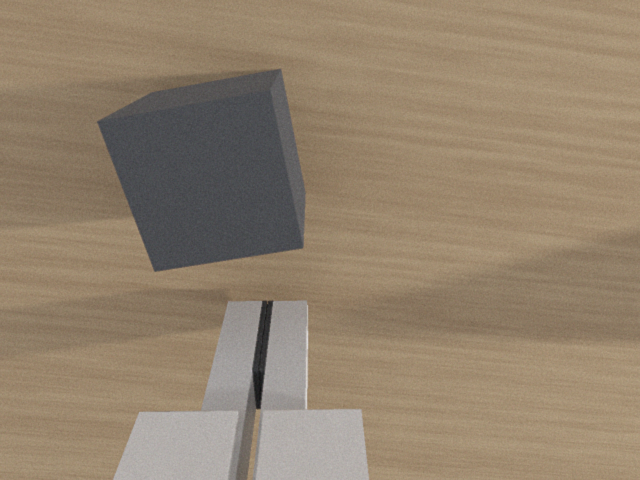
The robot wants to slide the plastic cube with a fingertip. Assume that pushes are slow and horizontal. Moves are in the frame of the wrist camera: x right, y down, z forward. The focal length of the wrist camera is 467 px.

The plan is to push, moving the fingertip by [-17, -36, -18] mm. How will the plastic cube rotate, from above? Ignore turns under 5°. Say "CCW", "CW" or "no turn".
CW
